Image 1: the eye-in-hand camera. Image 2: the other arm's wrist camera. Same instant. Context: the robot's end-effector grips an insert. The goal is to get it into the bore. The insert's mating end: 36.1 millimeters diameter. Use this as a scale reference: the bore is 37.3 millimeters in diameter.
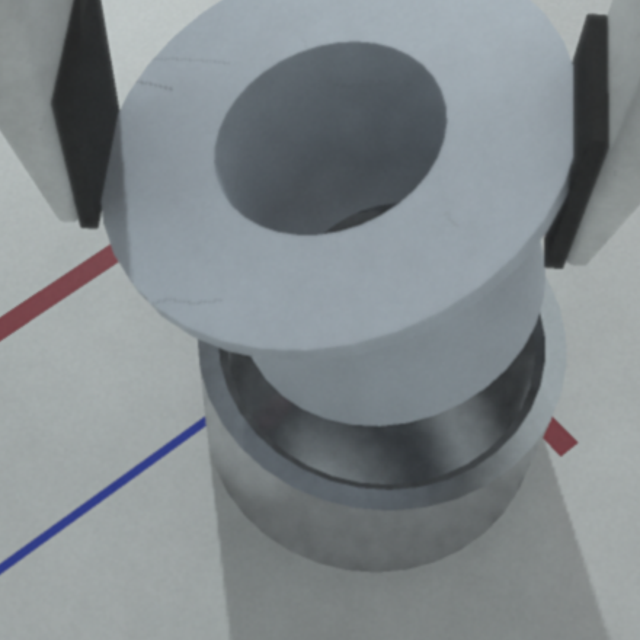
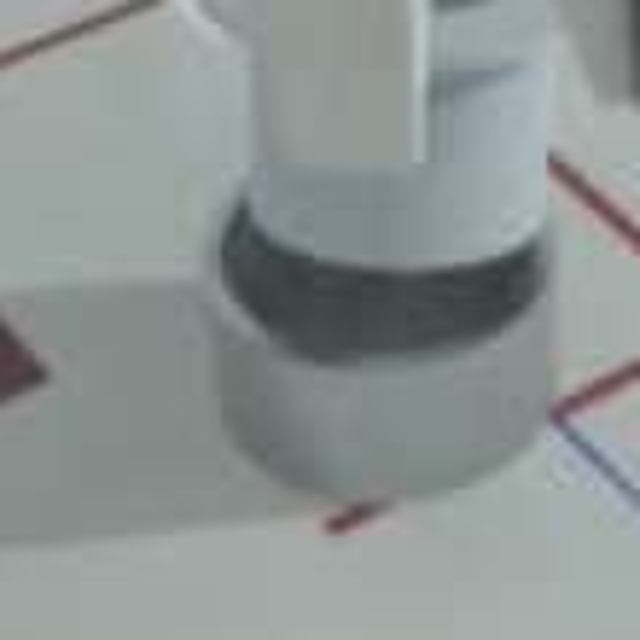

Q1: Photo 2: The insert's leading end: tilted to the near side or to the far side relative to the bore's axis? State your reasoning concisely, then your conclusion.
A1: Leading end at (397, 205)
10 mm back along its center line: (399, 129)
If it were straight, that would be at (393, 141)
The difference has a component of 14.1 px to the far side
At about 5.24 px/mm, that's 14.1 / 5.24 = 2.7 mm
Its tail end leans asin(2.7 / 10) = 16° that way, so its leading end points to the near side
Final answer: near side

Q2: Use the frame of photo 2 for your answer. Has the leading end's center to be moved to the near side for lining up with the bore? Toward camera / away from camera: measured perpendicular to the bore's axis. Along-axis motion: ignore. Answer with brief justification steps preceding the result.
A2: Photo 2: leading end at (397, 205), bore at (378, 246)
Photo 1: leading end at (388, 286), bore at (380, 336)
Let g be the gap along the axis, d the offset away from photo 2's camera, and s the offset to the right in photo 2
s ≈ 2.8 mm
In photo 2 it looks 4.9 mm out along the axis: 0.75 g + 0.66 d = 4.9
In photo 1 it looks 0.0 mm across the axis (right is positive): -0.95 d - 0.31 s = 0.0
Solving: g = 7.3 mm, d = -0.9 mm
Final answer: no

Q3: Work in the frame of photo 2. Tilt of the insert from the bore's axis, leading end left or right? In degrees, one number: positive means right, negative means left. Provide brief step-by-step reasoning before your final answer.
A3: Leading end at (397, 205)
10 mm back along its center line: (399, 129)
If it were straight, that would be at (393, 141)
The difference has a component of 7.3 px right
At about 8.34 px/mm, that's 7.3 / 8.34 = 0.9 mm
Its tail end leans asin(0.9 / 10) = 5° that way, so its leading end points left
Final answer: -5

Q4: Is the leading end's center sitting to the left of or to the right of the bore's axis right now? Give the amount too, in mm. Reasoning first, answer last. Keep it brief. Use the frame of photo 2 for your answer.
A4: Leading end at (397, 205), bore at (378, 246)
Gap along the axis ≈ 7.3 mm
Pushed straight in, it lands at (400, 249)
Its miss has a component of 22.2 px right
Scale that way ≈ 8.08 px/mm
Offset = 22.2 / 8.08 = 2.7 mm
Final answer: right, 2.7 mm
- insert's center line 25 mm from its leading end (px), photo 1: (337, 160)
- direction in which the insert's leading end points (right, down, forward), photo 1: [0.31, 0.47, 0.83]
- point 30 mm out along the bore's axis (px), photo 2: (363, 53)
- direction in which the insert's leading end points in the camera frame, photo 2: [-0.06, 0.89, 0.46]
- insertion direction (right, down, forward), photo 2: [-0.01, 0.73, 0.69]
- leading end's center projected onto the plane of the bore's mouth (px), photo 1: (384, 316)
